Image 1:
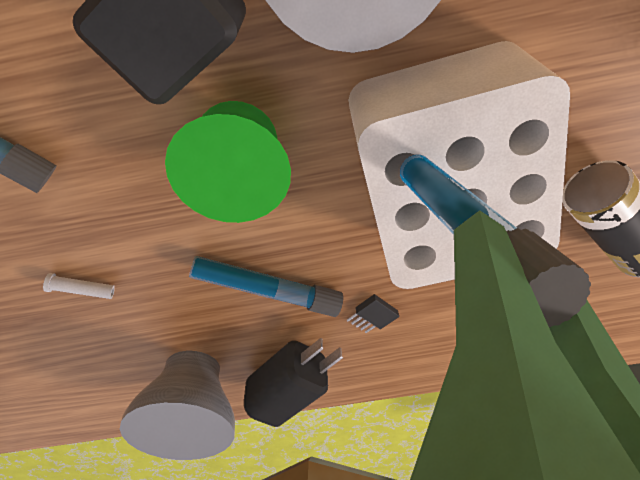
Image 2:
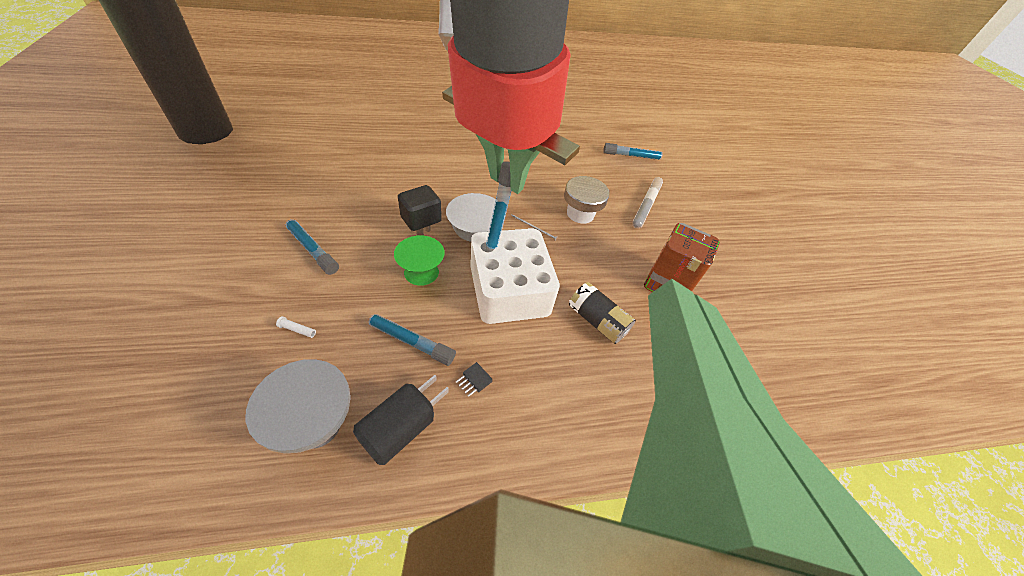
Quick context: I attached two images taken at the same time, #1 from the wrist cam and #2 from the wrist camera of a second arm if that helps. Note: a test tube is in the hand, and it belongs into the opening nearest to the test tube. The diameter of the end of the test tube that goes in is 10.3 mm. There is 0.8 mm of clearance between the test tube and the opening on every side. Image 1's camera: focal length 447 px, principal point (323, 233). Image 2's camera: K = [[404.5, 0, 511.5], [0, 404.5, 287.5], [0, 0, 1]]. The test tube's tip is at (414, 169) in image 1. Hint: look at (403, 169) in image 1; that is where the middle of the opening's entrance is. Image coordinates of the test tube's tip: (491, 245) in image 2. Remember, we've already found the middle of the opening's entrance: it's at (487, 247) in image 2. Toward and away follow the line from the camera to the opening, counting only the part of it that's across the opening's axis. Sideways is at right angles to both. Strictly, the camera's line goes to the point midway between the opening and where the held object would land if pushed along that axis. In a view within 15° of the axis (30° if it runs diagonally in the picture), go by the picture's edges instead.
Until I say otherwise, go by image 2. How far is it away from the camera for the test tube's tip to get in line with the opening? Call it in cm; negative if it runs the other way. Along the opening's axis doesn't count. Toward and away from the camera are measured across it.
-0.1
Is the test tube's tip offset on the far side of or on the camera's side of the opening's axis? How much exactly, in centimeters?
0.1 cm to the far side
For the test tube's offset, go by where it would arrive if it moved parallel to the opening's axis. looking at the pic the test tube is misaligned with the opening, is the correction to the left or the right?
to the left
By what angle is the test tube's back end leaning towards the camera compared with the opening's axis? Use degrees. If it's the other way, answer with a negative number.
-12.0
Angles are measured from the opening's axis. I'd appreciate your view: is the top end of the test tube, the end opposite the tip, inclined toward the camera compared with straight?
No
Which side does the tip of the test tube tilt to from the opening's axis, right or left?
left
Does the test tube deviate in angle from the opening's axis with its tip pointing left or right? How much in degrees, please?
6.9° left
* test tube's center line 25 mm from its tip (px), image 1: (446, 198)
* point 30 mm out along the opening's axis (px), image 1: (424, 227)
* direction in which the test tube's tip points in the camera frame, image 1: [-0.15, -0.43, 0.89]
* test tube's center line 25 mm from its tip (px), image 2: (497, 220)
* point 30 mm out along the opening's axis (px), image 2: (489, 220)
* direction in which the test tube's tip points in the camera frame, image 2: [-0.22, 0.75, 0.62]
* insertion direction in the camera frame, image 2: [-0.10, 0.62, 0.78]
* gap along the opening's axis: 0.1 cm
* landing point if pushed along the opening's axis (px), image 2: (491, 247)
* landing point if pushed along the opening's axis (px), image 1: (414, 167)
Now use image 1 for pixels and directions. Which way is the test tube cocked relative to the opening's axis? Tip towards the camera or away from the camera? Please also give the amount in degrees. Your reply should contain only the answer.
8.6° away
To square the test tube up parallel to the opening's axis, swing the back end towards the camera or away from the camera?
away
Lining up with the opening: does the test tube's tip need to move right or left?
left
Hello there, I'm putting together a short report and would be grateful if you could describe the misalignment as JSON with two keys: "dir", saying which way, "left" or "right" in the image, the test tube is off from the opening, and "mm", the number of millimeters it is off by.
{"dir": "right", "mm": 3}
